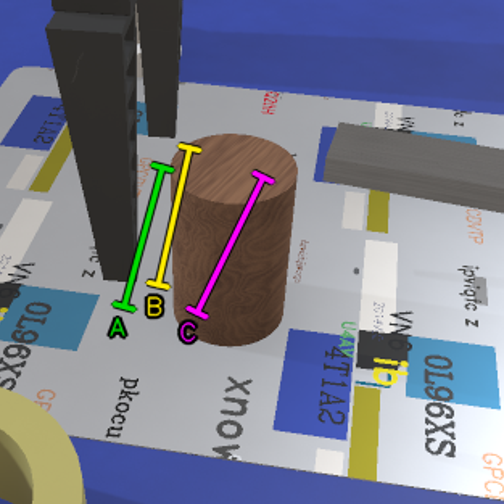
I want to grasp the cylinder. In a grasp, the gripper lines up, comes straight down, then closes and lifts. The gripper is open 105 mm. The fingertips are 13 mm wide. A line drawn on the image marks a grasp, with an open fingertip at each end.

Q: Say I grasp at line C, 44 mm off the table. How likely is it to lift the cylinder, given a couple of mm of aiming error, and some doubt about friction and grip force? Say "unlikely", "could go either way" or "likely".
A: likely
